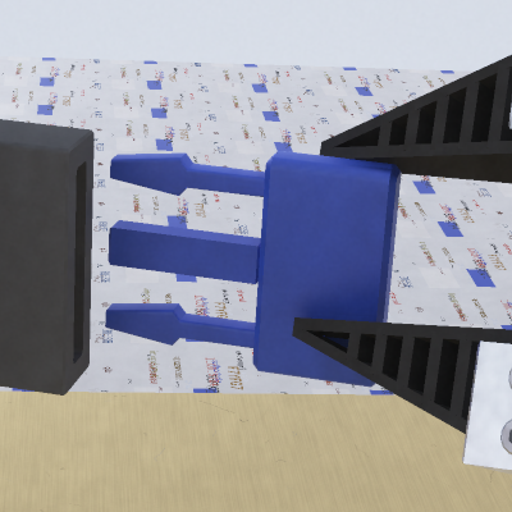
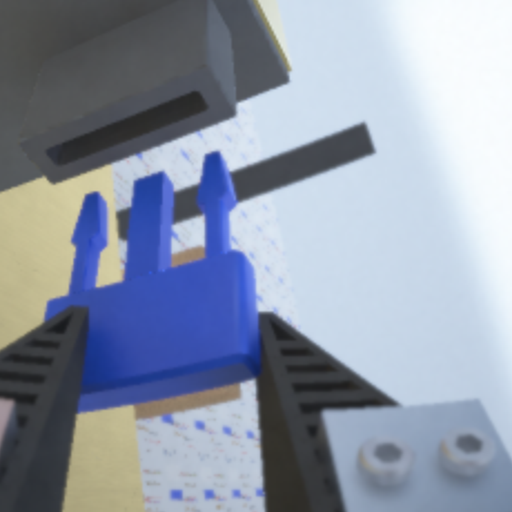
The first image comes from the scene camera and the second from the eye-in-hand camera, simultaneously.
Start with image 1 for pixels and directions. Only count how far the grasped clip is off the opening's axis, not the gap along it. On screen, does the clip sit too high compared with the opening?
Yes

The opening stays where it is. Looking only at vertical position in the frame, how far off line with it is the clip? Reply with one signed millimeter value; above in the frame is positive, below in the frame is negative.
+4.1 mm

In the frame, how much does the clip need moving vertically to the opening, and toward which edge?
4.1 mm, toward the bottom edge

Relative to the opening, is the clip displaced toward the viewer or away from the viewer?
Away from the viewer
